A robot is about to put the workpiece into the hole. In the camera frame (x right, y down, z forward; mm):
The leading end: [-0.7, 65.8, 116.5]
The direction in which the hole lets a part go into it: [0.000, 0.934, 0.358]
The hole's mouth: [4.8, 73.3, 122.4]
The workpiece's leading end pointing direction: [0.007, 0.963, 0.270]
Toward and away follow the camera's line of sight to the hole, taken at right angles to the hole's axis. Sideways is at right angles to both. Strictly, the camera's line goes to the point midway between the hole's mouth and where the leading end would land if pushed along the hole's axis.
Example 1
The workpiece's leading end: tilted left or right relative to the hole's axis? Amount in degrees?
1° right

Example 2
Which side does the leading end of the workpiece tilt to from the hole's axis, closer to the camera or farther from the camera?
Closer

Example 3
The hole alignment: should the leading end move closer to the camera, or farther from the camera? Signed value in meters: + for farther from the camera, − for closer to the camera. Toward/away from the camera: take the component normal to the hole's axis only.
0.0030

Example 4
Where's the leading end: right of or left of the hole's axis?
Left
